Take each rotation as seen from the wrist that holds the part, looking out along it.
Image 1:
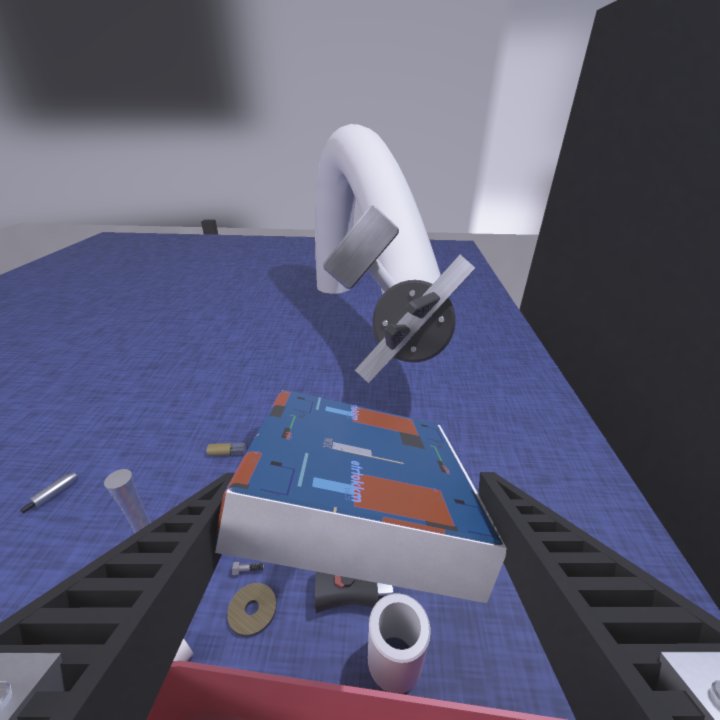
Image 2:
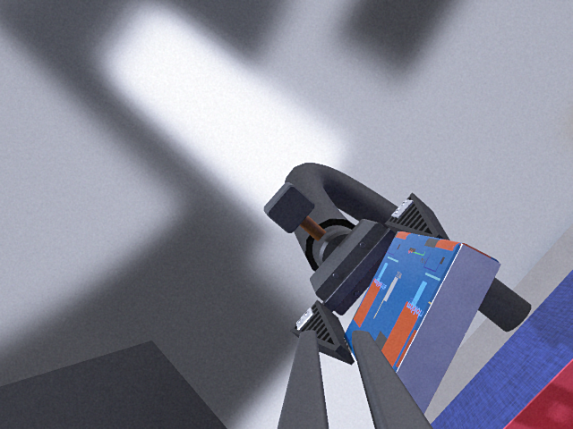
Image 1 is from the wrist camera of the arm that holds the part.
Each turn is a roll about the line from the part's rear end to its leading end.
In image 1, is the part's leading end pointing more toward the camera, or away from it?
away
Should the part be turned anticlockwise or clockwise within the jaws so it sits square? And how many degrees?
anticlockwise, 14.0 degrees
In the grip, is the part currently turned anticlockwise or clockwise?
clockwise
